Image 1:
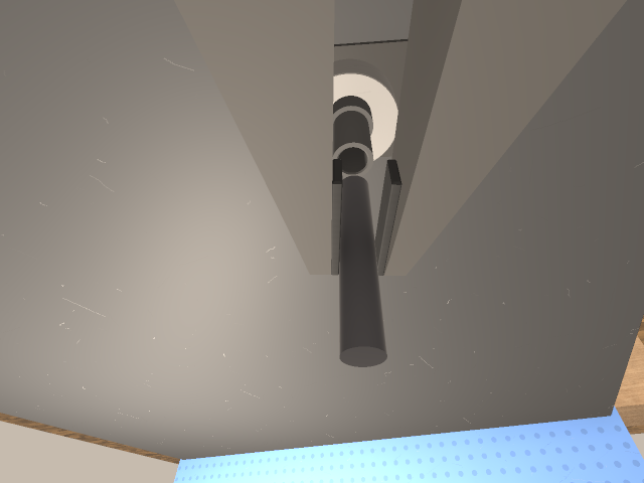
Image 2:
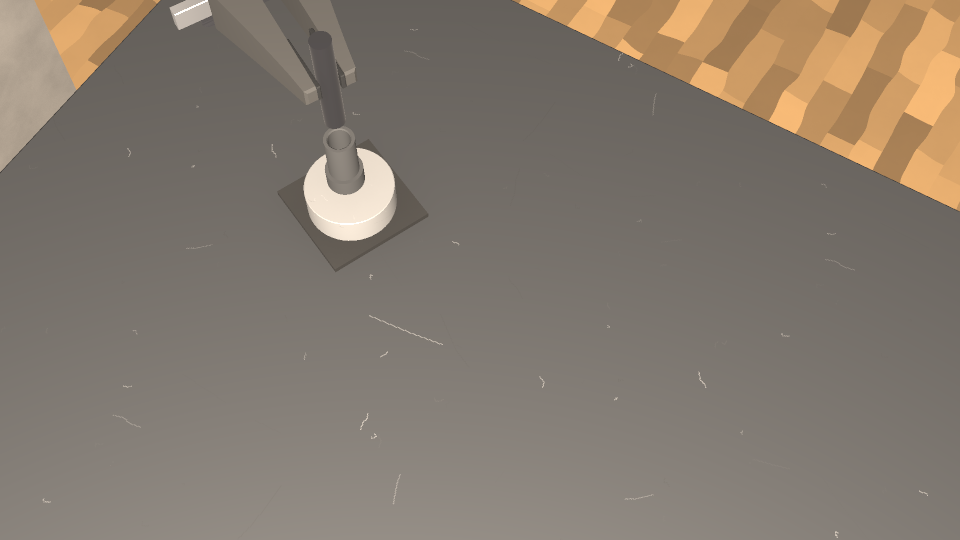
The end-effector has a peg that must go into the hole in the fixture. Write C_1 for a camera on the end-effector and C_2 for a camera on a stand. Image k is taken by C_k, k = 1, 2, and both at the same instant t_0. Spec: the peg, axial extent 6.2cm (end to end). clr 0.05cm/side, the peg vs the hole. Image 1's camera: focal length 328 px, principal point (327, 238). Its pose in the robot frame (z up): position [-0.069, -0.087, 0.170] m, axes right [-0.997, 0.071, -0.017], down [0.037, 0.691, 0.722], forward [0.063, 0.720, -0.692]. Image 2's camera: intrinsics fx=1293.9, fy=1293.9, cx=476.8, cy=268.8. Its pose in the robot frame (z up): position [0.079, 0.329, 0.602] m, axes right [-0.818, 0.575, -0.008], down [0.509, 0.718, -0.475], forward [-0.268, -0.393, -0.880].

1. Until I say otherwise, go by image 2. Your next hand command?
It's lined up and straight, so slide it straight in.
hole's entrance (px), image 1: (352, 161)
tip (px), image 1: (353, 188)
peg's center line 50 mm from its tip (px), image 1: (360, 309)
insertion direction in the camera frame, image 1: [0.02, -0.72, 0.69]
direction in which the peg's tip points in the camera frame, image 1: [0.02, -0.72, 0.69]
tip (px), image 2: (334, 119)
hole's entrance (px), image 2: (338, 138)
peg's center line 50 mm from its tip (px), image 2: (323, 57)
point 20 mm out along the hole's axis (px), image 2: (334, 116)
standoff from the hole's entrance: 17.0 mm
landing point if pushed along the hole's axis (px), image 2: (338, 139)
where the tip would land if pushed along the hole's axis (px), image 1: (352, 161)
